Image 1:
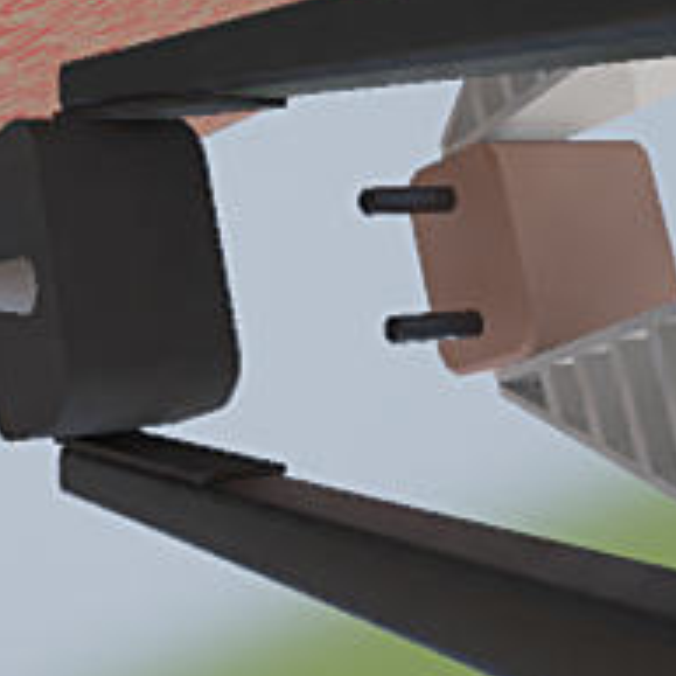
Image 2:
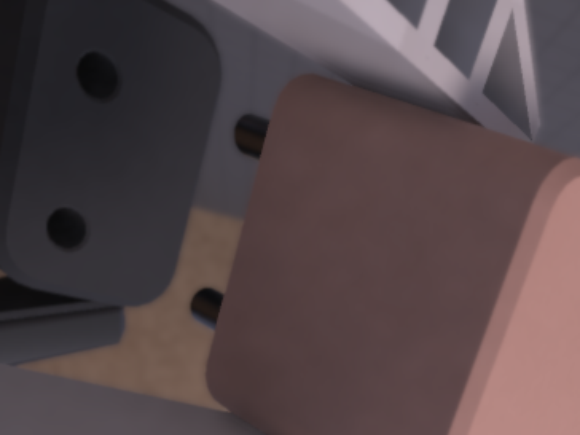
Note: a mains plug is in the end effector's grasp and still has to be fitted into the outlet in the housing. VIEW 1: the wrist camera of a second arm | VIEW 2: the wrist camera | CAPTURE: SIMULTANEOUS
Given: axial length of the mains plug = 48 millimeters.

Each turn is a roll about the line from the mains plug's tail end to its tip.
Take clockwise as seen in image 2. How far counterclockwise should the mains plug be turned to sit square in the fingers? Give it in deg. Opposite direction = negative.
-2
